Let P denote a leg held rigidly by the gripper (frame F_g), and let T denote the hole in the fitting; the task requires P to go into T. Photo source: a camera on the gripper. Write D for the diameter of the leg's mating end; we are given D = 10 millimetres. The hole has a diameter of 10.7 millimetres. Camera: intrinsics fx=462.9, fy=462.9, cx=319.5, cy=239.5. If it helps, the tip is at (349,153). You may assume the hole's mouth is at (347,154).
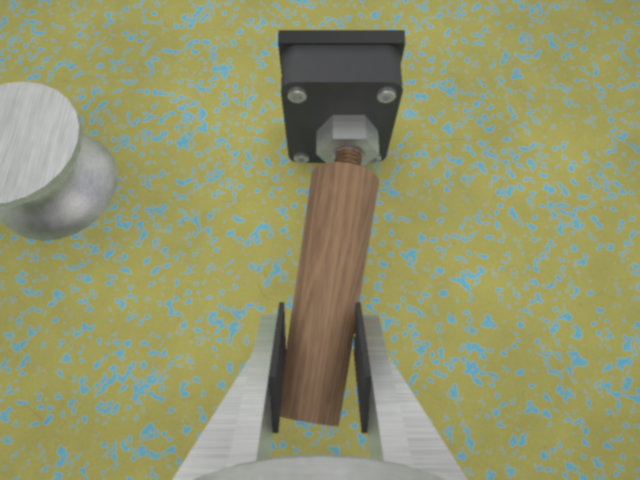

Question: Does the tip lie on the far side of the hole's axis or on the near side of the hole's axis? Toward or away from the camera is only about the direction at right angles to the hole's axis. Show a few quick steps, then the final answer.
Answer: Tip at (349,153), hole at (347,154)
Gap along the axis ≈ 2.5 mm
Pushed straight in, it lands at (348,147)
Its miss has a component of 6.4 px to the near side
Scale that way ≈ 1.46 px/mm
Offset = 6.4 / 1.46 = 4.4 mm
Final answer: near side
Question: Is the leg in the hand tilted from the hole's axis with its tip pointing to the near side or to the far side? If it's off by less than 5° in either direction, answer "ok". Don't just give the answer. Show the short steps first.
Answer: Tip at (349,153)
50 mm back along its center line: (328,288)
If it were straight, that would be at (352,288)
The difference has a component of 1.3 px to the far side
At about 0.8 px/mm, that's 1.3 / 0.8 = 1.6 mm
Its rear end leans asin(1.6 / 50) = 2° that way, so its tip points to the near side
Final answer: ok
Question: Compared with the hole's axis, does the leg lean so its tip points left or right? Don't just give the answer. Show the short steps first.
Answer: Tip at (349,153)
50 mm back along its center line: (328,288)
If it were straight, that would be at (352,288)
The difference has a component of 24.4 px left
At about 3.08 px/mm, that's 24.4 / 3.08 = 7.9 mm
Its rear end leans asin(7.9 / 50) = 9° that way, so its tip points right
Final answer: right
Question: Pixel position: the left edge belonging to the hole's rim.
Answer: (333,154)
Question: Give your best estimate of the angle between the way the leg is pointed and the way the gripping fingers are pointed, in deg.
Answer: 46
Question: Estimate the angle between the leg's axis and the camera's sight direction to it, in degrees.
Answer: 61
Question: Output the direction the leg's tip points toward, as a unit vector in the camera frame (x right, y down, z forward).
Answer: [0.16, -0.94, 0.31]
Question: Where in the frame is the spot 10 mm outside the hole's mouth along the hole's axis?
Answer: (348,178)
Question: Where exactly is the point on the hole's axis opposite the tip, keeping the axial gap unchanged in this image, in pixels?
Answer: (348,160)
